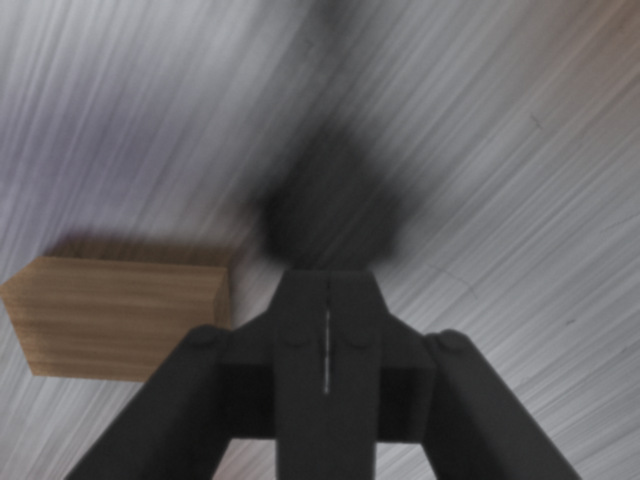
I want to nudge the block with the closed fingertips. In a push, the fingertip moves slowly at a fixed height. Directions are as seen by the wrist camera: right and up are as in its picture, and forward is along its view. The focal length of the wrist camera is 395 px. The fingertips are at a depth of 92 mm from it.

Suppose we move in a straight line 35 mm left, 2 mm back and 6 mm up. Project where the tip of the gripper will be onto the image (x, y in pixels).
[174, 278]

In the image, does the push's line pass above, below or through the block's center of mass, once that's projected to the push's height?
Above it

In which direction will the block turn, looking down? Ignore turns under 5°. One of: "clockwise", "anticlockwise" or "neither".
anticlockwise
